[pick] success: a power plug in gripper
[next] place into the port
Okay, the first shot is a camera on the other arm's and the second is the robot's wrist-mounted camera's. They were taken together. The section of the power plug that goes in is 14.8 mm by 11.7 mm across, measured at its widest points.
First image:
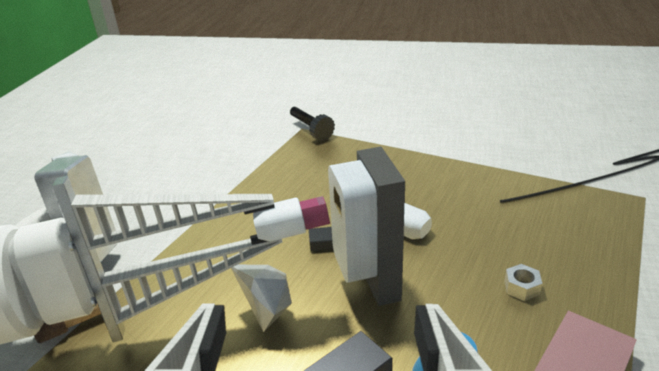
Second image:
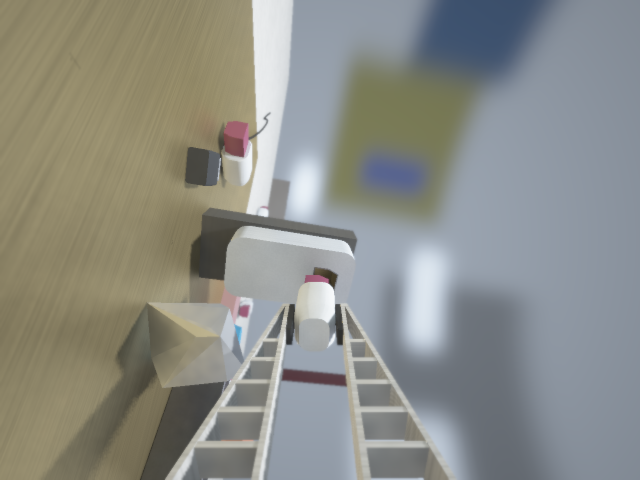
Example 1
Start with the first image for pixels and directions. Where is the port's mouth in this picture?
(337, 200)
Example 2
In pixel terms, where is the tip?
(326, 208)
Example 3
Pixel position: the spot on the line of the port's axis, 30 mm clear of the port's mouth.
(284, 210)
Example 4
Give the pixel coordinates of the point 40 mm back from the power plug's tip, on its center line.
(255, 225)
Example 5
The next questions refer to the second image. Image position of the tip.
(317, 288)
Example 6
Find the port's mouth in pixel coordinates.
(324, 282)
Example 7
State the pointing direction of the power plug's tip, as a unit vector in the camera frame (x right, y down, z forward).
[0.02, -0.30, 0.95]
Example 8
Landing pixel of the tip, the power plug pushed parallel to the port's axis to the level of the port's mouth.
(316, 281)
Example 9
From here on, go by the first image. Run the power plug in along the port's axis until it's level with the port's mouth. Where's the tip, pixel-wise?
(337, 206)
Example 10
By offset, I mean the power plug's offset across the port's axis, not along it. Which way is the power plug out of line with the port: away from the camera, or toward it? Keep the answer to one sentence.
It is out of line away from the camera.
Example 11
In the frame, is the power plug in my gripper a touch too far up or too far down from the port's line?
down
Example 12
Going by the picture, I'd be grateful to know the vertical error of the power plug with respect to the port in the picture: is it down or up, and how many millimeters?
Down, 3.5 mm
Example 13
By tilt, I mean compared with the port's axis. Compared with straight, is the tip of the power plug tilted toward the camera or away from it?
The tip is tilted 6° toward the camera.
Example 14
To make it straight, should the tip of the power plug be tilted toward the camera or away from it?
The tip should be tilted 6° away from the camera.
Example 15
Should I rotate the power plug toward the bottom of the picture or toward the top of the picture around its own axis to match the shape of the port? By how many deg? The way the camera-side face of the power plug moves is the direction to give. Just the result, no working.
down, 11°
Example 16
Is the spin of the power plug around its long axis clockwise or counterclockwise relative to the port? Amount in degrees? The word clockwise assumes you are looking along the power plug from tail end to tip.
counterclockwise, 11°
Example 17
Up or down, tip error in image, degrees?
Up 3°
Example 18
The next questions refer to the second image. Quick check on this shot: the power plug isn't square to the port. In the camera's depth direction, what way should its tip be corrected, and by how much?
Toward the camera, 4°
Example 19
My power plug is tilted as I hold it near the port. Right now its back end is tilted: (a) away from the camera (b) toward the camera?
b
